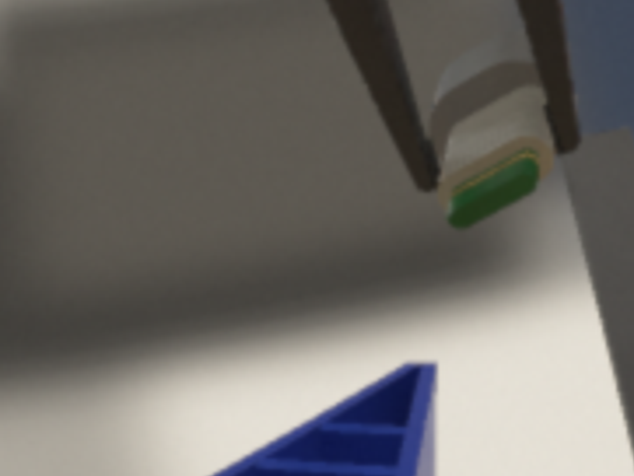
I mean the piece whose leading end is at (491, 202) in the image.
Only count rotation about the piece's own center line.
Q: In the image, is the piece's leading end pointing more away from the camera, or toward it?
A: Toward

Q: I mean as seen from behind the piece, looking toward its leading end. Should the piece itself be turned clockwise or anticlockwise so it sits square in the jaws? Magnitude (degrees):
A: Anticlockwise, 14 deg

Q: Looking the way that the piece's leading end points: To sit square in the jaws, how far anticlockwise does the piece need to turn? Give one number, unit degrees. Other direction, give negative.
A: 14
